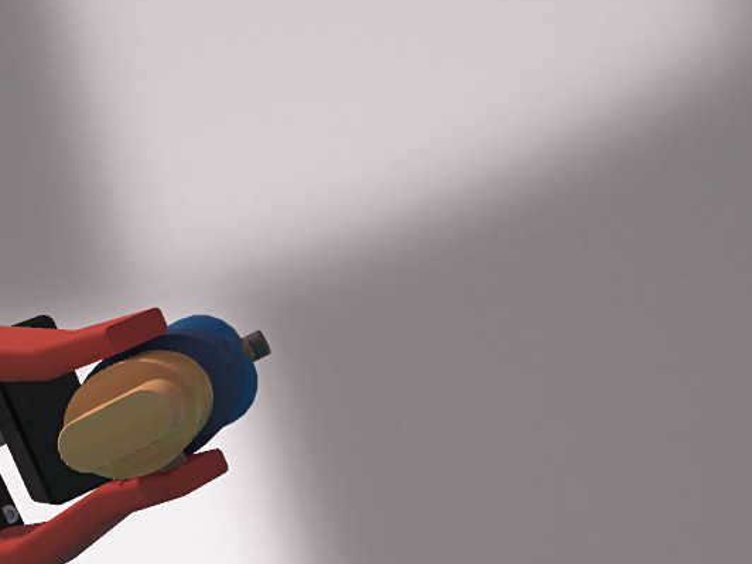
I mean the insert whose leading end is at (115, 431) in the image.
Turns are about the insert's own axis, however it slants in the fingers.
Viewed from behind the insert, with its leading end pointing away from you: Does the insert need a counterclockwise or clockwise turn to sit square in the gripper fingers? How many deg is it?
Counterclockwise, 4 deg

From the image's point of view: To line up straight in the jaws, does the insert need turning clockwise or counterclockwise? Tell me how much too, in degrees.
Clockwise, 4 deg

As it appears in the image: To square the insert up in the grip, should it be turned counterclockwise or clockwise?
Clockwise
